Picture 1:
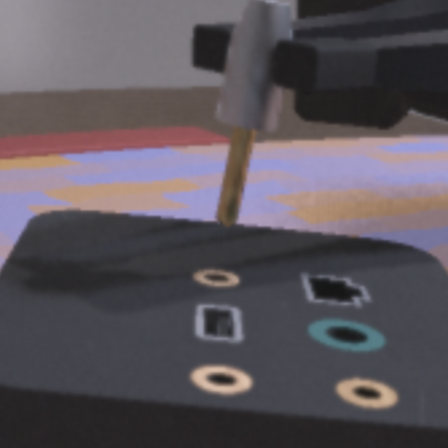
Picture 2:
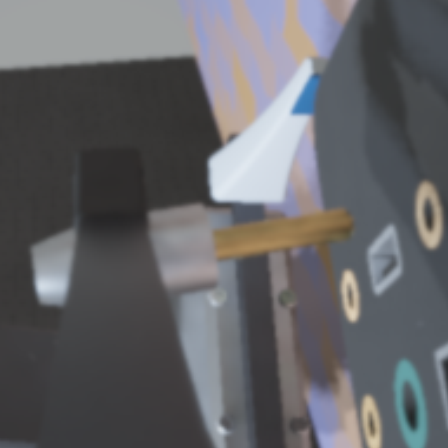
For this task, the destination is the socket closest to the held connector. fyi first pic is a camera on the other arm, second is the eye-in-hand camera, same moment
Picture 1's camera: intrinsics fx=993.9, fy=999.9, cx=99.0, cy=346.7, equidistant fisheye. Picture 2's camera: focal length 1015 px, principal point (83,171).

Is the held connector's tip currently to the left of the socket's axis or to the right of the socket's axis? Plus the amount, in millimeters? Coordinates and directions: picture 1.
0.6 mm right
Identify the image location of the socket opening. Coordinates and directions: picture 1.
(216,278)
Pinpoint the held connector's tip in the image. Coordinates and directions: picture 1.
(225,223)
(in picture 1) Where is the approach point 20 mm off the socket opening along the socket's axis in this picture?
(228,168)
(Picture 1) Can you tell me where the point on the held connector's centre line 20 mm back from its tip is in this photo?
(248,112)
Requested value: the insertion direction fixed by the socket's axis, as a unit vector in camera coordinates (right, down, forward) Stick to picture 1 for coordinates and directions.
[-0.06, 0.92, 0.40]
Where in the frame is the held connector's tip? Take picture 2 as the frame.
(350,223)
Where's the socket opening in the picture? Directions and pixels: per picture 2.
(428,214)
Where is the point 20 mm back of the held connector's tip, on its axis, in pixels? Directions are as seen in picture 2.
(191,249)
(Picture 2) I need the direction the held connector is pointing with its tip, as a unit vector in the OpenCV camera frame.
[0.99, -0.16, 0.04]
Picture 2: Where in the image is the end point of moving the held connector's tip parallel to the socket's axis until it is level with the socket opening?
(431,217)
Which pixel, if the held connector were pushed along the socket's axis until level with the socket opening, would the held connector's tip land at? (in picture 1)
(219,277)
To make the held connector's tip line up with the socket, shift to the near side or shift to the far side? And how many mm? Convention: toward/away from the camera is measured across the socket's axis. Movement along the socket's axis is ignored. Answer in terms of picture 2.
0.8 mm to the far side
